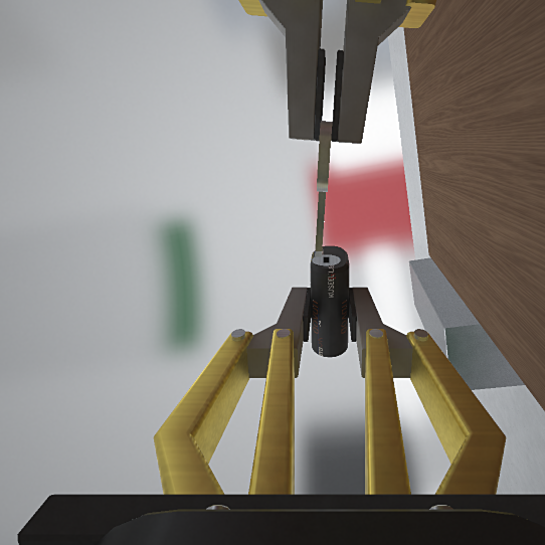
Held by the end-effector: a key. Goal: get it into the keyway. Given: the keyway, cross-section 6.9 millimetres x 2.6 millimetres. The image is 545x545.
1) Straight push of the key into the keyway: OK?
No. Swing the key's tail end 4 deg left, pivoting on its tip. Move the key 3 mm right and 20 mm farther from the camera. Then guide it straight in.
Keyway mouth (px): (326, 260)
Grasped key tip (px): (318, 255)
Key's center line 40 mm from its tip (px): (325, 140)
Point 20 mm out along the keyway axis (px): (326, 216)
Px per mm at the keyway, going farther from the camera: 0.9
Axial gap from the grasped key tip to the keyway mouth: 10 mm
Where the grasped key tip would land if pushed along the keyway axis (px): (318, 281)
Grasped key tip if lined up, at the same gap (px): (326, 238)
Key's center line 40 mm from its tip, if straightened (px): (317, 140)
